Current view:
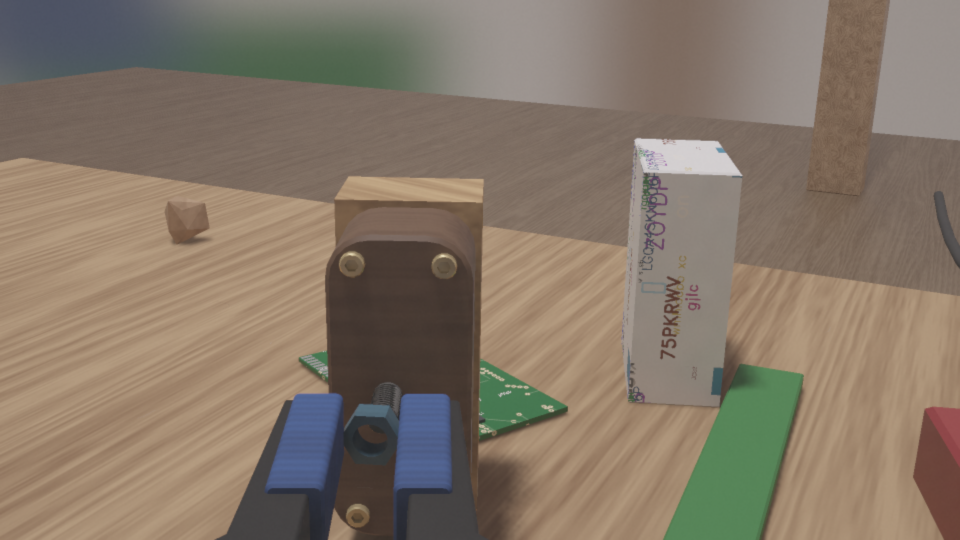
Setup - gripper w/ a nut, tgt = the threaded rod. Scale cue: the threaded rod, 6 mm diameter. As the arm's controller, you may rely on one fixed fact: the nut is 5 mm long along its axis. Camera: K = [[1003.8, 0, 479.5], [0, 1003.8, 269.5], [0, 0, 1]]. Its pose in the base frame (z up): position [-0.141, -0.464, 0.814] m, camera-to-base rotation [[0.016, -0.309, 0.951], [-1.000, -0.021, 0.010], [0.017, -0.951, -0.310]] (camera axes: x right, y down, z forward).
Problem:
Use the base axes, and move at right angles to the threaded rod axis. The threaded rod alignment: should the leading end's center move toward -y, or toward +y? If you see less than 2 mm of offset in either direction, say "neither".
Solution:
neither
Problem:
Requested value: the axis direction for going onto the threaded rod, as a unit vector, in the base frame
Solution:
[1.00, 0.00, 0.00]
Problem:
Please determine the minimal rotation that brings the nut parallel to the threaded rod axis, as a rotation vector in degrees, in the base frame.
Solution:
[0, 0, 3]
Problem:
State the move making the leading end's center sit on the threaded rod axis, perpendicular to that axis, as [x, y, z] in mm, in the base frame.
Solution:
[0.0, -1.0, 0.2]
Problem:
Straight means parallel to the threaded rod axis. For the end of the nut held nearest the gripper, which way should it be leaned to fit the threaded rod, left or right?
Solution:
right
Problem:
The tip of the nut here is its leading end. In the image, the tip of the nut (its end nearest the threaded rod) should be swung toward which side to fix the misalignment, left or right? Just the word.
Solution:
left
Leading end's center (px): [375, 427]
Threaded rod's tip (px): [382, 420]
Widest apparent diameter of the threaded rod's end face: 31 px
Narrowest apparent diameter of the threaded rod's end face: 28 px
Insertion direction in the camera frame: [0.02, -0.31, 0.95]
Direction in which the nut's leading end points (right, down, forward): [0.07, -0.30, 0.95]
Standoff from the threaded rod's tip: 3 mm
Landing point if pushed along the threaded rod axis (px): [376, 421]
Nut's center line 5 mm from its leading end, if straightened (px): [371, 440]
